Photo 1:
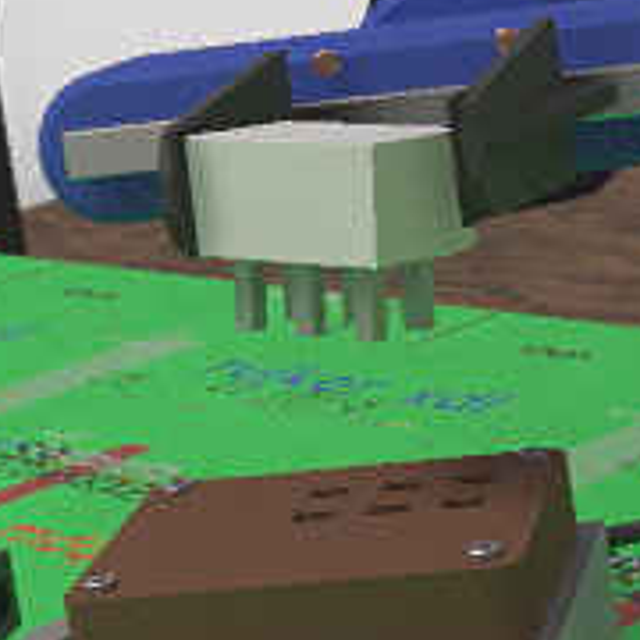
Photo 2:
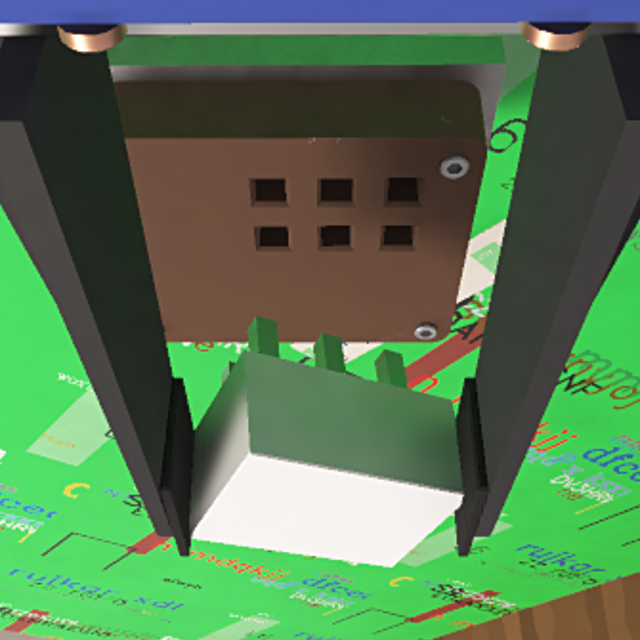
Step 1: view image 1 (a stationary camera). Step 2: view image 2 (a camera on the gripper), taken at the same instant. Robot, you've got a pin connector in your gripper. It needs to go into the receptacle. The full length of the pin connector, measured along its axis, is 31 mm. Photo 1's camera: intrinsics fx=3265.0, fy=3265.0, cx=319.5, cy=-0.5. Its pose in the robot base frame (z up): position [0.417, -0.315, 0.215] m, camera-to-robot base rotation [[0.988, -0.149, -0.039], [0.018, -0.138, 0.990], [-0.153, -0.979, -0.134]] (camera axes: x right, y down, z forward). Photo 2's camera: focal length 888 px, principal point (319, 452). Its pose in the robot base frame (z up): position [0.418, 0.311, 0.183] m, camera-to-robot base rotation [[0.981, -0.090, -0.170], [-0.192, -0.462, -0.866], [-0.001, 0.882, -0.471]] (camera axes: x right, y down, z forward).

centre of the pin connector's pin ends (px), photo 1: (335, 329)
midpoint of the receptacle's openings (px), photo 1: (397, 495)
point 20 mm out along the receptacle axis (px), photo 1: (378, 373)
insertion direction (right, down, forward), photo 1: [0.15, 0.98, 0.13]
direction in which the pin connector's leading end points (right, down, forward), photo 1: [0.04, 1.00, 0.05]
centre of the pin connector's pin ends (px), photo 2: (311, 363)
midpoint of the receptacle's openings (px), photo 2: (336, 216)
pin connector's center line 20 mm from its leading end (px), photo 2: (322, 458)
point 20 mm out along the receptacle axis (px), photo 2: (337, 303)
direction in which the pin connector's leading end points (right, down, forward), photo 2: [-0.09, -0.82, 0.56]
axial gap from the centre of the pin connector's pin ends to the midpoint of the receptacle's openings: 29 mm
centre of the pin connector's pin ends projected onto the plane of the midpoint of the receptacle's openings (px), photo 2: (312, 235)
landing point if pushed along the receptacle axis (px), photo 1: (363, 507)
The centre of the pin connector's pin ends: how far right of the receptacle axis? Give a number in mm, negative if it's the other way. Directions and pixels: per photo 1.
-6
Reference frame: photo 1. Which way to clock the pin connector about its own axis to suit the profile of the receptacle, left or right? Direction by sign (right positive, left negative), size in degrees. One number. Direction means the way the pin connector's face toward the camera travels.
+27
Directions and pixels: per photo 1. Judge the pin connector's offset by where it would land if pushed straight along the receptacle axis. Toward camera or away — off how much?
4 mm toward the camera.
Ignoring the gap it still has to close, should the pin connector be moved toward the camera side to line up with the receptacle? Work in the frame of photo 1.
No
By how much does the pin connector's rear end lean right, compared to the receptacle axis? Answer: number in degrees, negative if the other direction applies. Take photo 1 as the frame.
+7
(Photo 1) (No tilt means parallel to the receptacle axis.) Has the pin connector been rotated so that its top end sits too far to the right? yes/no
yes
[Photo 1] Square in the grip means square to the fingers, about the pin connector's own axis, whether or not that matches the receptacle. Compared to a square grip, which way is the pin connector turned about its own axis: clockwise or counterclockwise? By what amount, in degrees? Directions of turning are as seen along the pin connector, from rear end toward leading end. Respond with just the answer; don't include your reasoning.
26° clockwise
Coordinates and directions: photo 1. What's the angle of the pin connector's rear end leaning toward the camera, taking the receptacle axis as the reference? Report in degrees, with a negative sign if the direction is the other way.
-5
